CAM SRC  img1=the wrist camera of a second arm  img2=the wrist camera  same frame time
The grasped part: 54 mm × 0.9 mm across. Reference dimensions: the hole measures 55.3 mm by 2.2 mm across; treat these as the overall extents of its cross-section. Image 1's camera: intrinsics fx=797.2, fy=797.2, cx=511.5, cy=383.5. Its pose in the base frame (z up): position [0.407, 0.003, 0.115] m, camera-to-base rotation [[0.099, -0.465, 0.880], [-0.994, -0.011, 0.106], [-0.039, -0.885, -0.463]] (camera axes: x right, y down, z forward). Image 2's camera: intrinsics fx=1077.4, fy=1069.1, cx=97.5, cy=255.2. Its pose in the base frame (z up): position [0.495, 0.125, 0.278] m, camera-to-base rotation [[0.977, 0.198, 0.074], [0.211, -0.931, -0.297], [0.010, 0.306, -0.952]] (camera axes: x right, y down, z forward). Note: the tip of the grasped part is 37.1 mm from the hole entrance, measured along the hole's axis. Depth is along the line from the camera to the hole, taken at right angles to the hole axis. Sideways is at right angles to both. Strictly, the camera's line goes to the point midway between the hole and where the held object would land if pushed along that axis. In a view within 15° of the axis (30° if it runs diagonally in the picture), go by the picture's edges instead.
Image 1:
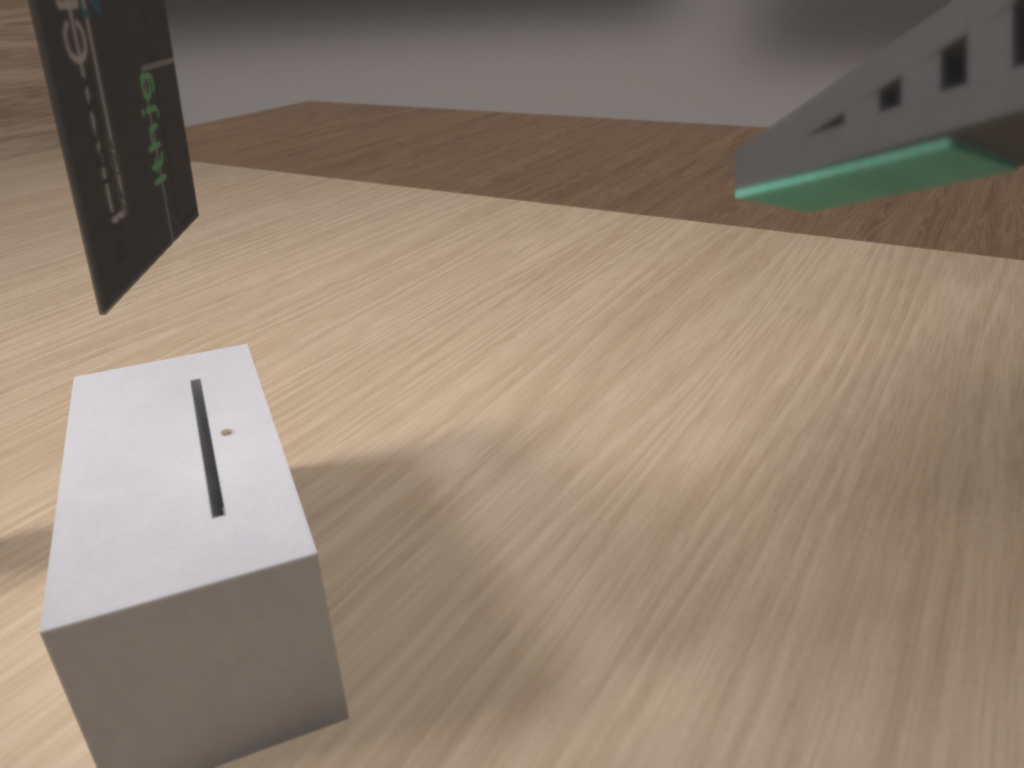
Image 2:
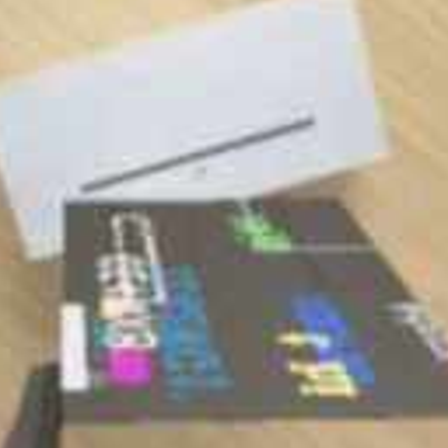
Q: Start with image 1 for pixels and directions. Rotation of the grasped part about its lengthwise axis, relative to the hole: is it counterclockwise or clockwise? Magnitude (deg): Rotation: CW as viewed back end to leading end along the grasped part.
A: Clockwise, 17°

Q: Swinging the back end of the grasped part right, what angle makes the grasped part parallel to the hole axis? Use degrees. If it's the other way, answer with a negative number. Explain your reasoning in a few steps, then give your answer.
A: Leading end at (158,257)
30 mm back along its center line: (122,65)
If it were straight, that would be at (109,66)
The difference has a component of 12.7 px right
At about 7.2 px/mm, that's 12.7 / 7.2 = 1.8 mm
Its back end leans asin(1.8 / 30) = 3° that way, so its leading end points left
Answer: -3

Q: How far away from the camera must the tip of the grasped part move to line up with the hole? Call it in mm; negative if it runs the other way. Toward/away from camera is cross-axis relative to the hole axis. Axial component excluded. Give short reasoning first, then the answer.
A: Image 1: leading end at (158,257), hole at (205,437)
Image 2: leading end at (201,200), hole at (196,156)
Let g be the gap along the axis, d the offset away from image 1's camera, and s the offset to the right in image 1
s ≈ -0.1 mm
In image 1 it looks 31.3 mm out along the axis: 0.88 g + 0.47 d = 31.3
In image 2 it looks -2.8 mm across the axis (right is positive): 0.99 d - 0.11 s = -2.8
Solving: g = 37.1 mm, d = -2.8 mm
Answer: 2.8
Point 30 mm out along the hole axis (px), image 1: (168,291)
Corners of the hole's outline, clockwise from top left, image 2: (80,185), (312,117), (314,126), (83,194)
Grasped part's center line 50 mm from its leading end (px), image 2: (240,301)
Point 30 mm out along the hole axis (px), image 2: (211,188)
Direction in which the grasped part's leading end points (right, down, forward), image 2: [-0.03, -0.36, 0.93]
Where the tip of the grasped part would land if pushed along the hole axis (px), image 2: (184,159)
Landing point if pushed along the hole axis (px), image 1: (206,444)
